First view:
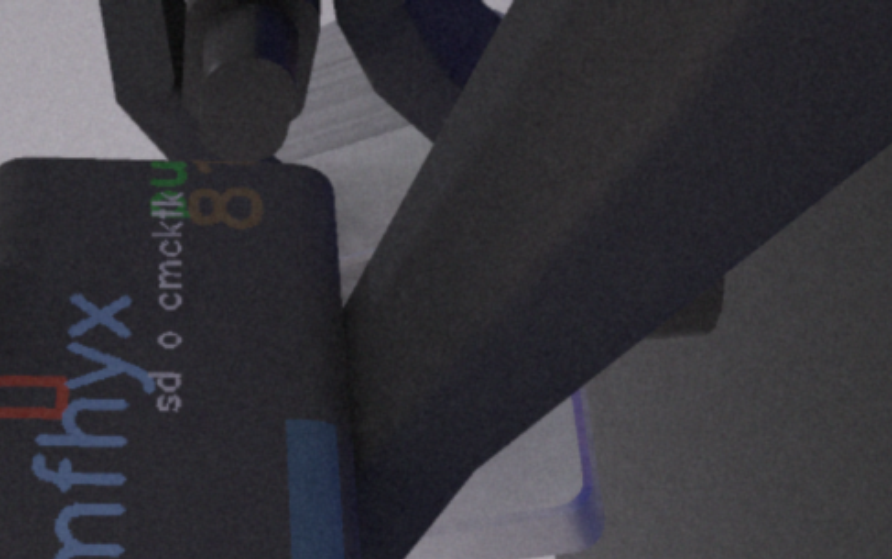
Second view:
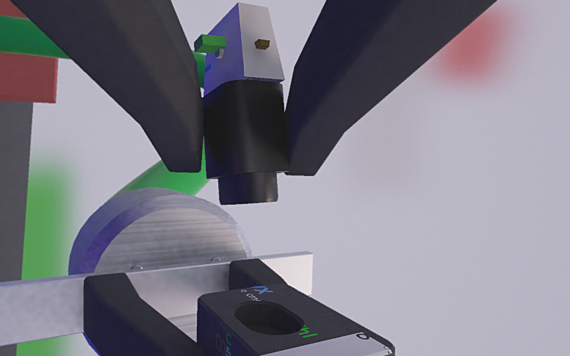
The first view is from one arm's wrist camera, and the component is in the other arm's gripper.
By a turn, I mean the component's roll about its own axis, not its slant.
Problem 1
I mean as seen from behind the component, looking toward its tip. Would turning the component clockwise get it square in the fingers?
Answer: Yes
